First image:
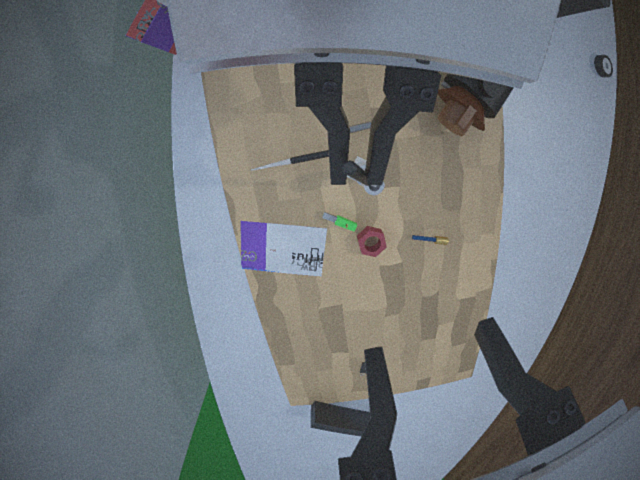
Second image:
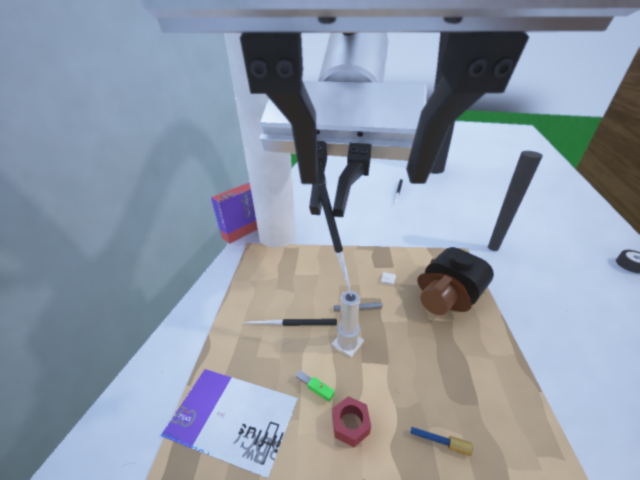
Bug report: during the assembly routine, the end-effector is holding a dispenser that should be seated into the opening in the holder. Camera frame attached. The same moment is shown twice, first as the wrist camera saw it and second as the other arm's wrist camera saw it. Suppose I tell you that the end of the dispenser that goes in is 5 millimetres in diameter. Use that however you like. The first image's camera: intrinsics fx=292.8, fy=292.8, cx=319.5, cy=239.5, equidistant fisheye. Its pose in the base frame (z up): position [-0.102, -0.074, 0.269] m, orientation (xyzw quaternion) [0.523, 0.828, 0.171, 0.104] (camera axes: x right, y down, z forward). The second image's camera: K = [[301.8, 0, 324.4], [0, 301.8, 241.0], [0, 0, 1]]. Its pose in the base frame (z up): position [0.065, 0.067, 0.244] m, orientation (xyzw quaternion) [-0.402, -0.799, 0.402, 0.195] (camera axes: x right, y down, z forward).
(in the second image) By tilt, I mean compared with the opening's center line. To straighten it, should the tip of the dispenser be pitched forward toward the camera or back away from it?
The tip should be pitched back away from the camera.
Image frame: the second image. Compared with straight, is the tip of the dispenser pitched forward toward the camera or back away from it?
The tip is pitched forward toward the camera.
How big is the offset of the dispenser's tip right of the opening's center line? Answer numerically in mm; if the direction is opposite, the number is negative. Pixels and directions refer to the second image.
+0.6
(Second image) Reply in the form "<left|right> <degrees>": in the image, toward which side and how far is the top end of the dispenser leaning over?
left 16.7
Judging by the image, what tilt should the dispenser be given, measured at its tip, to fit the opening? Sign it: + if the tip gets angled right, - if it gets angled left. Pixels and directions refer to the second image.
-16.7°
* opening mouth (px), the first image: (374, 185)
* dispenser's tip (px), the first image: (375, 186)
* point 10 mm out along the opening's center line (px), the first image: (377, 188)
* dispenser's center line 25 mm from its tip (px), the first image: (371, 182)
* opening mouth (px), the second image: (350, 297)
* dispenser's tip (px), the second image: (351, 295)
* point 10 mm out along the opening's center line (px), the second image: (350, 288)
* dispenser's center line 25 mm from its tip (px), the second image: (343, 267)
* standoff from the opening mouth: 2.0 mm
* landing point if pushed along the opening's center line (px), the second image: (351, 297)
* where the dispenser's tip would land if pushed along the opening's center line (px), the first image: (375, 185)
